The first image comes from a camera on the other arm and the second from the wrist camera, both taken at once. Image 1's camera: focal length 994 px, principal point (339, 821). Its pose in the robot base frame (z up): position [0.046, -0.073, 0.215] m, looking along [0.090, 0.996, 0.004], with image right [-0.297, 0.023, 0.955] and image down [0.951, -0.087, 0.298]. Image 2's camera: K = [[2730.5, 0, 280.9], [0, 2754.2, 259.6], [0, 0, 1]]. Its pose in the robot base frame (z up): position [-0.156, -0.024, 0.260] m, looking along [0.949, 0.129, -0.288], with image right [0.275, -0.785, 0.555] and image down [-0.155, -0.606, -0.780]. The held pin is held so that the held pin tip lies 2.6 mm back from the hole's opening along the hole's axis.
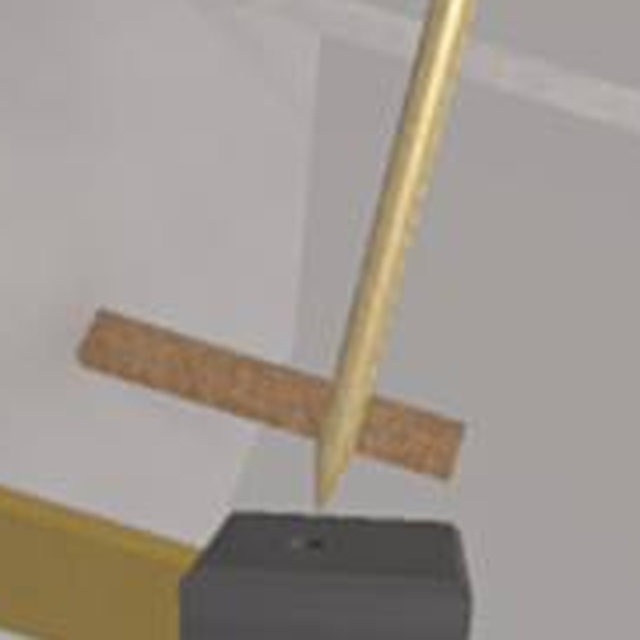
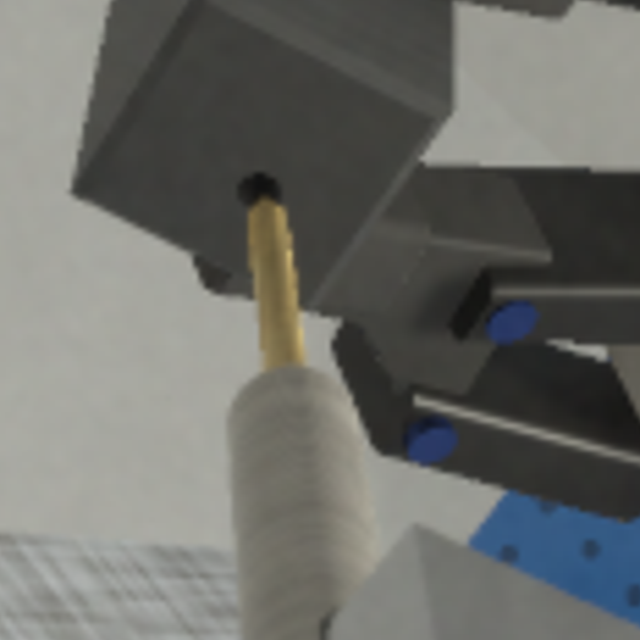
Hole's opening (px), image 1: (302, 543)
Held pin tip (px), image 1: (318, 509)
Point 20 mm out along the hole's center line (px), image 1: (308, 245)
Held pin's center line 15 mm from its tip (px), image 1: (374, 295)
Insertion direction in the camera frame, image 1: [-0.04, 0.87, 0.49]
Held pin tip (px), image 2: (264, 200)
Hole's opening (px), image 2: (259, 192)
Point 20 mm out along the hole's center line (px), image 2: (242, 355)
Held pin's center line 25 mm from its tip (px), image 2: (281, 339)
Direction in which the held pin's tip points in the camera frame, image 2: [-0.05, -0.37, 0.93]
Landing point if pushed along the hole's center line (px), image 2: (266, 180)
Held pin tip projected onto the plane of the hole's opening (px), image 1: (317, 544)
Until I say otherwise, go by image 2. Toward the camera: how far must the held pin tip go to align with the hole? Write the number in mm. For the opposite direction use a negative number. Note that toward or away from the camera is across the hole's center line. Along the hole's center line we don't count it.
-1
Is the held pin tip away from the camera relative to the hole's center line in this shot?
No
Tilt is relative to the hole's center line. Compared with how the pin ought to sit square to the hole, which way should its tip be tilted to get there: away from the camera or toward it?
Toward it
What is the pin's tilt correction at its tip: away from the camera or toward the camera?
The tip needs 13° toward the camera.
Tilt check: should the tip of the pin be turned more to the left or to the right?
right
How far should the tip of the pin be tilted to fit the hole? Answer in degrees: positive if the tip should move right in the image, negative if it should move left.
+4°
